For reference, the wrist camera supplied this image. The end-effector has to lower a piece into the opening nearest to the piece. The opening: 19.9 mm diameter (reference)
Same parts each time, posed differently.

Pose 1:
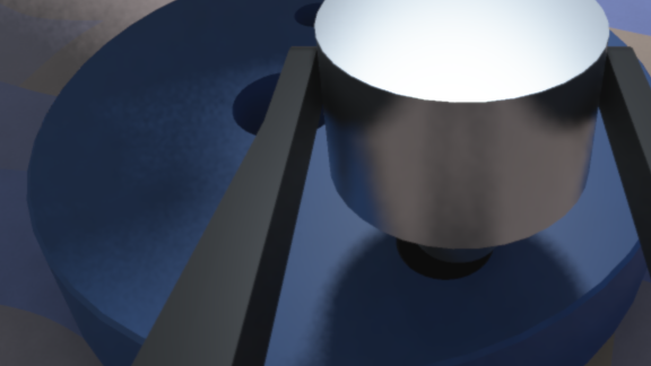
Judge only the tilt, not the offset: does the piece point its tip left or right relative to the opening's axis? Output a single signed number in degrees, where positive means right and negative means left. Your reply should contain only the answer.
0

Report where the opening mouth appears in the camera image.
(445, 239)

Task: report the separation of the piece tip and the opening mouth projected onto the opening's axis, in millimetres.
2.0 mm

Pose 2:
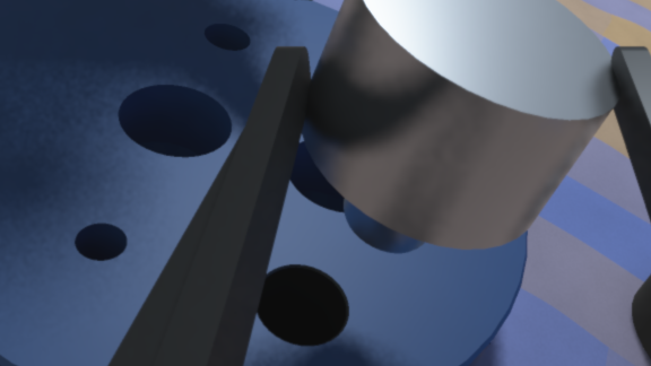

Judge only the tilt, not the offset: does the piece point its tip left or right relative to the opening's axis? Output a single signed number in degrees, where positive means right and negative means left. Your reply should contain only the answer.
-2

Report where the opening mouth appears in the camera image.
(302, 303)

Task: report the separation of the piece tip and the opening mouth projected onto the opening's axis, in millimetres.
23.9 mm

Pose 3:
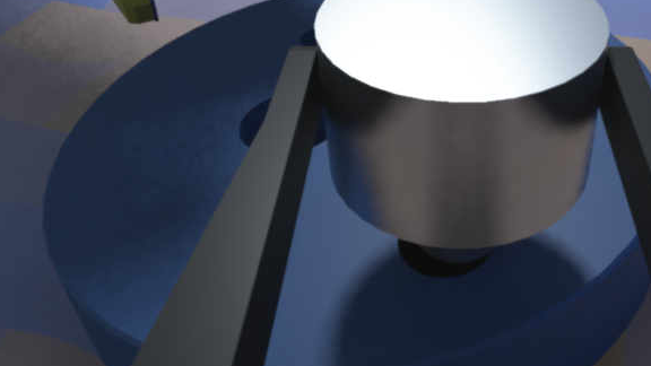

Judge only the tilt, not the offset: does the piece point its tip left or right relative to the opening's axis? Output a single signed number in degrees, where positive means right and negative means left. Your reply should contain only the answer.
-4

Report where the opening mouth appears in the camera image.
(446, 239)

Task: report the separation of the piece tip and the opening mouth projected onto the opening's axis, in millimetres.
2.6 mm

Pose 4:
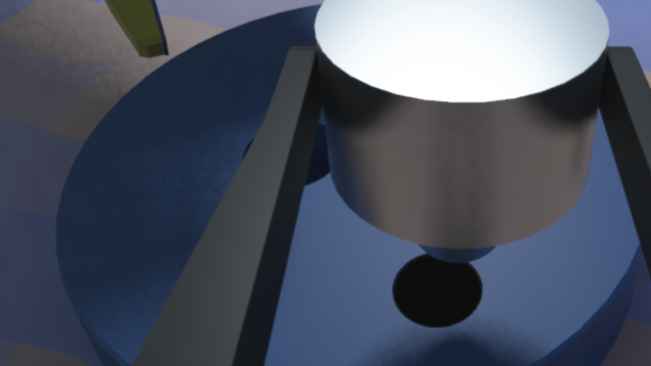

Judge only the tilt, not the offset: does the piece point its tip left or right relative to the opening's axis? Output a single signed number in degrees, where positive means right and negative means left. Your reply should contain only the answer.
-1

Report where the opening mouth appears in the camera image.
(437, 288)

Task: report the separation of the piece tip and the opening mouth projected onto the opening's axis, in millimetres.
21.3 mm

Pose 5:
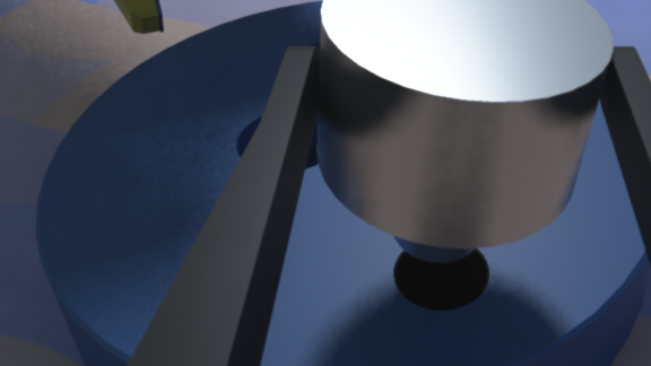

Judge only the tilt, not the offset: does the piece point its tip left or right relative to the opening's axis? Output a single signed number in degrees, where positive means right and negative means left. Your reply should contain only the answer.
-6

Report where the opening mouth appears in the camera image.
(441, 271)

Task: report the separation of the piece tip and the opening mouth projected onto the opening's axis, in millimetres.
10.5 mm

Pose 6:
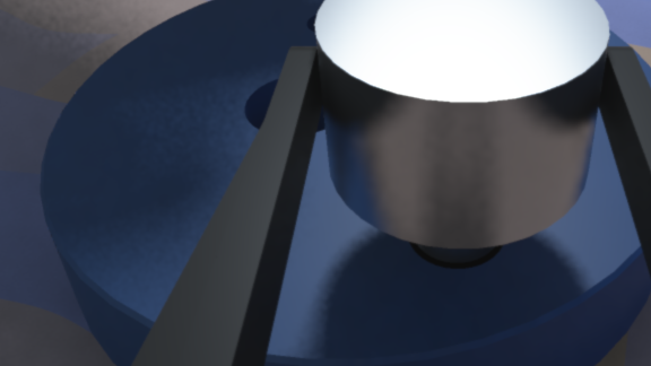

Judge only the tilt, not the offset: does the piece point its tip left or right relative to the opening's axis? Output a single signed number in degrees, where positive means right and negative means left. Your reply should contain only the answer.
0

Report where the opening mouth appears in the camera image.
(456, 231)

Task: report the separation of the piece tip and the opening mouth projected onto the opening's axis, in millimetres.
0.2 mm

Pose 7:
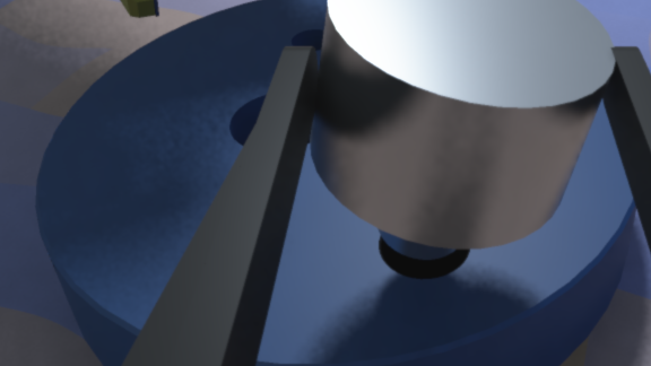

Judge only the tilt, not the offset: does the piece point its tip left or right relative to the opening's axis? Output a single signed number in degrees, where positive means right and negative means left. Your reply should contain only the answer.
-11

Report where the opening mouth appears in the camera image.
(424, 243)

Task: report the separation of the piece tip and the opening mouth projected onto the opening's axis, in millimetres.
10.9 mm
